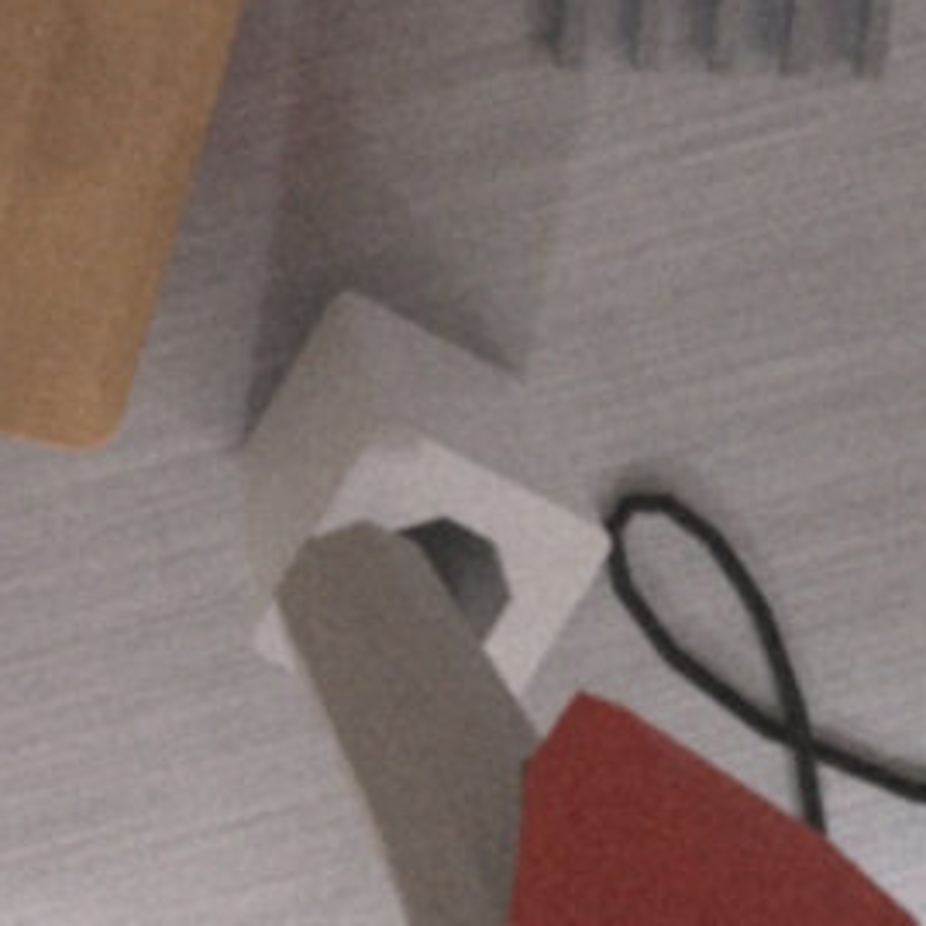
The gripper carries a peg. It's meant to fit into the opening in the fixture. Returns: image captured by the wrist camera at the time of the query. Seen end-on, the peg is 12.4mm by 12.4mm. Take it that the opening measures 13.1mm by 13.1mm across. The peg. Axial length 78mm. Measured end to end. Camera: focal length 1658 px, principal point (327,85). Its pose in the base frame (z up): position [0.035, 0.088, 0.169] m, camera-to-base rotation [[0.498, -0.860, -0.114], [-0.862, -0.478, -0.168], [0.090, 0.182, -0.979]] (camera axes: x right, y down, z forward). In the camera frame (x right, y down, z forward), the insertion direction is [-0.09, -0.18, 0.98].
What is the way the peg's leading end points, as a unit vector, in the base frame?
[-0.03, 0.19, -0.98]
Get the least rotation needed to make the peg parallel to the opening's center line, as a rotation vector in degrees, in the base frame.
[-11, -2, 0]
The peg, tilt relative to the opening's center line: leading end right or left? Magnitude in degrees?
9° left
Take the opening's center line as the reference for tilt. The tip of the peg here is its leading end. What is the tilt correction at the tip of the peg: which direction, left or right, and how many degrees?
Right, 9°
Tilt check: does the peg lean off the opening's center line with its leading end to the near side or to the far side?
near side
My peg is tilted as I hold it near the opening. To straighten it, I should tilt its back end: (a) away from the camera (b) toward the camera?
b
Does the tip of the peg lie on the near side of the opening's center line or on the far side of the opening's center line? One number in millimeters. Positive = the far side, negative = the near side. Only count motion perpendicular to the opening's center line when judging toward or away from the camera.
-5.8
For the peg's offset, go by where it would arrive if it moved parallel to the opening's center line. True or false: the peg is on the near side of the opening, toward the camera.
True
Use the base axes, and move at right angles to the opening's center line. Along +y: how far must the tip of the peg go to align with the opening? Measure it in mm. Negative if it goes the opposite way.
-8.8
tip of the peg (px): (351,594)
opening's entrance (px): (432,592)
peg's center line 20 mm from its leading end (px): (431,744)
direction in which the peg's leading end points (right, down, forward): [-0.27, -0.24, 0.93]
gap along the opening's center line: 7.4 mm
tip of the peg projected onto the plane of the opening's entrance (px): (342,553)
